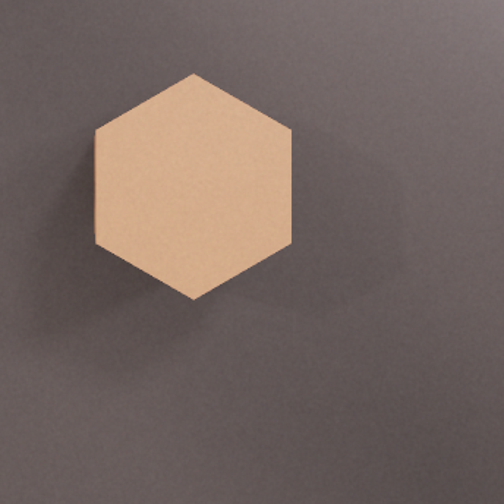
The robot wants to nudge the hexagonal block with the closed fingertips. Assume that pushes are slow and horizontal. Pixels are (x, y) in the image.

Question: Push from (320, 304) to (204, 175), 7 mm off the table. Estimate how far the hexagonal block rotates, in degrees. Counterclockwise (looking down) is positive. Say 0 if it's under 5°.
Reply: 31
